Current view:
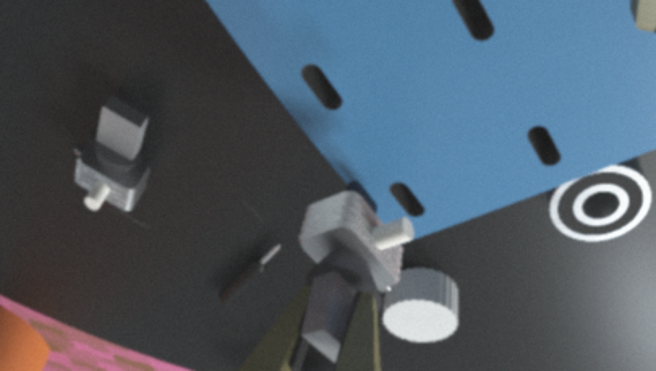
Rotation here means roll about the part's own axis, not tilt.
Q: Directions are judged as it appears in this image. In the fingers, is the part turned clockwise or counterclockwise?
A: Counterclockwise
